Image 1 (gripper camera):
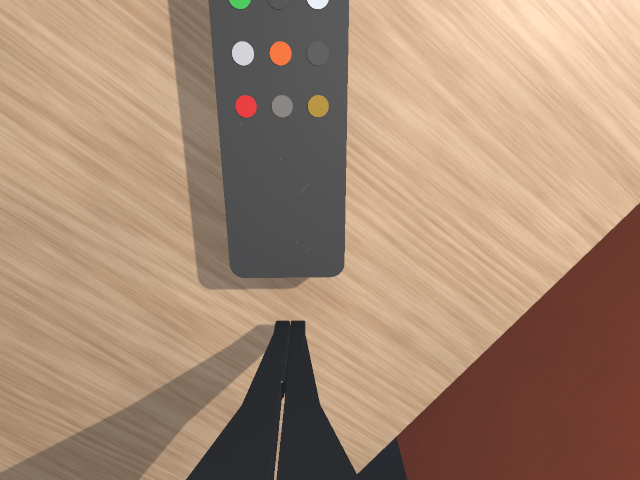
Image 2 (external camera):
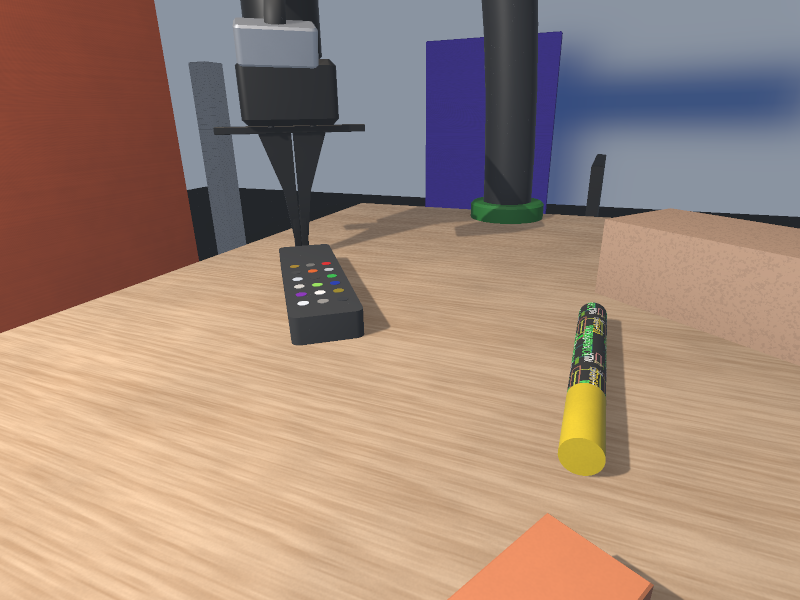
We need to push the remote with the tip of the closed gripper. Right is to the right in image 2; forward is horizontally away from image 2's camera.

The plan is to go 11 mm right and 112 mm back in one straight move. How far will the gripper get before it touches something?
About 24 mm
